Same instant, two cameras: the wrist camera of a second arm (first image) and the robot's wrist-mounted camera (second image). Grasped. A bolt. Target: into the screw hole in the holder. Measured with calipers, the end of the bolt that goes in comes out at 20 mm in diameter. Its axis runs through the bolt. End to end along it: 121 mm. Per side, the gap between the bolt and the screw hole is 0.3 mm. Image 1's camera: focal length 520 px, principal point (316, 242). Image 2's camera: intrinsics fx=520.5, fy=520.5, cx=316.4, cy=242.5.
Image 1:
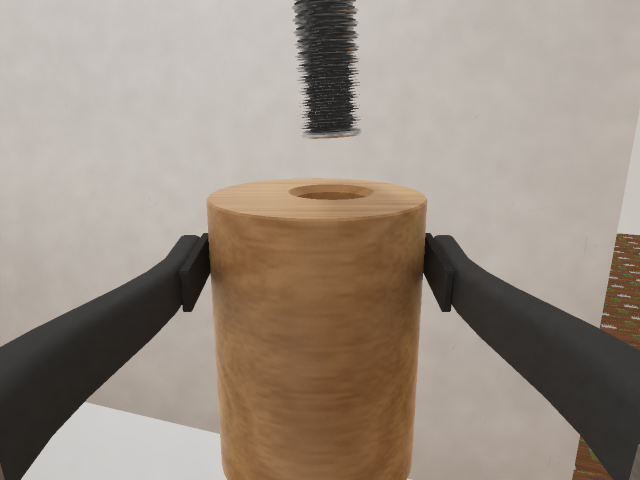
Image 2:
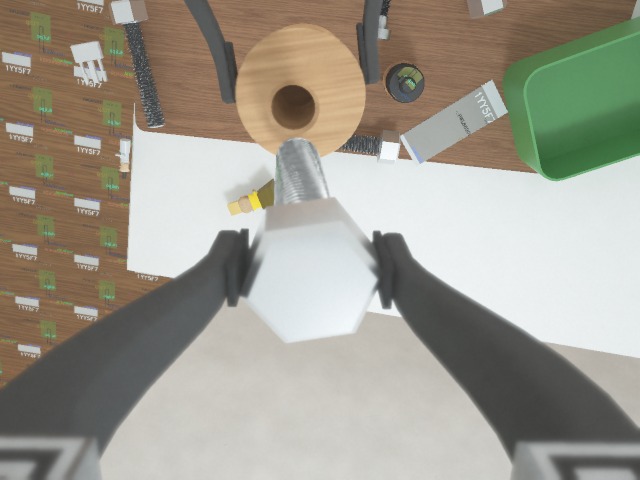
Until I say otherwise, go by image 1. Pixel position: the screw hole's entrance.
(331, 191)
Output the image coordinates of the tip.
(331, 136)
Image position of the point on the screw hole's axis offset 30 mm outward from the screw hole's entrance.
(332, 80)
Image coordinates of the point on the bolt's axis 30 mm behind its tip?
(326, 33)
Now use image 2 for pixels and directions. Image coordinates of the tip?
(297, 158)
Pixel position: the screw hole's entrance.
(293, 108)
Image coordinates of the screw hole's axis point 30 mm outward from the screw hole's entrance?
(290, 120)
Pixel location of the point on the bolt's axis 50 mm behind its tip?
(301, 193)
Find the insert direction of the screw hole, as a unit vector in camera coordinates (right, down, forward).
[0.00, -0.40, 0.92]
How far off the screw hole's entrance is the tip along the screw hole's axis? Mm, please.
13.9 mm
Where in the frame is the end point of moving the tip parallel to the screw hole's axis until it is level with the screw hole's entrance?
(298, 151)
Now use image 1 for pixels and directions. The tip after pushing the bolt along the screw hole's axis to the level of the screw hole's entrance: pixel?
(331, 180)
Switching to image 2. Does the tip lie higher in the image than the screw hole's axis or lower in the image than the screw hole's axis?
Lower
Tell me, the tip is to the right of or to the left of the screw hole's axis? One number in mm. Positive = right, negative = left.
2.2
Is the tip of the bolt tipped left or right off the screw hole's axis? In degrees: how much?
Left, 3.4°
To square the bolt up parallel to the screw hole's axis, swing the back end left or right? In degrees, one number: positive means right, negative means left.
-3.4
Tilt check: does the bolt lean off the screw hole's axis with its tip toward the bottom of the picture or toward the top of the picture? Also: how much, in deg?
Up, 0.3°
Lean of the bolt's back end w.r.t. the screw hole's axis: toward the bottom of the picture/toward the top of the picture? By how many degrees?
Down, 0.3°
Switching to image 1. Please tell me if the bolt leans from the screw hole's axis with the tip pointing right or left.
Right
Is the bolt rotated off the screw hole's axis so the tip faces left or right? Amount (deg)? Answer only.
Right, 3.4°
